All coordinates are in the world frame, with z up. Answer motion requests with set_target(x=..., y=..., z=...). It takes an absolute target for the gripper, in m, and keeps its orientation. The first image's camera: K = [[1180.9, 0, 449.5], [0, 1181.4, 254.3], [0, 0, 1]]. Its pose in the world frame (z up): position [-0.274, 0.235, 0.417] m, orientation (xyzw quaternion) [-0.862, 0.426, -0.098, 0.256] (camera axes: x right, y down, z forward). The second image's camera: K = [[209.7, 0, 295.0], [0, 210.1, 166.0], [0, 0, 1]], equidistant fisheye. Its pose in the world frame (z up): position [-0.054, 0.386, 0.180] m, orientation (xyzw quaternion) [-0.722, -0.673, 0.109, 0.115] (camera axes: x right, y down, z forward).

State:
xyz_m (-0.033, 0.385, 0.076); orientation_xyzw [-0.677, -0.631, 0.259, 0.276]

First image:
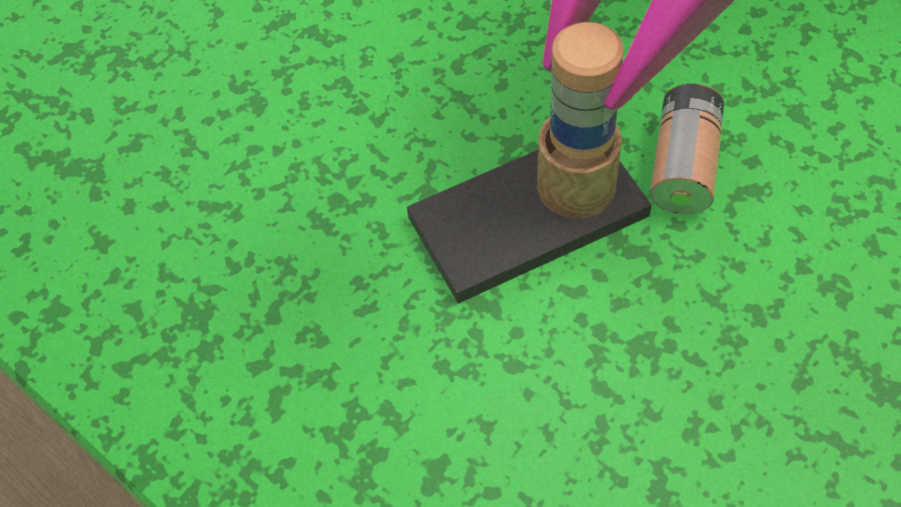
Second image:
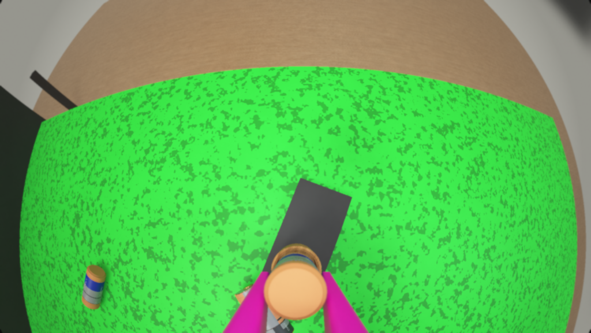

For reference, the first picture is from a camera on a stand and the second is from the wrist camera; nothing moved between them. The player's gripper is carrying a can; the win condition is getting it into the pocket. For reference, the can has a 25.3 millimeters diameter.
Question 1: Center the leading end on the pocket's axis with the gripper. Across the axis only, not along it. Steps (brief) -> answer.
Now at (-0.033, 0.385, 0.076)
Move by (0.000, 0.001, 0.000)
x: -0.033 + 0.000 = -0.033
y: 0.385 + 0.001 = 0.386
z: 0.076 + 0.000 = 0.076
So: set_target(x=-0.033, y=0.386, z=0.076)
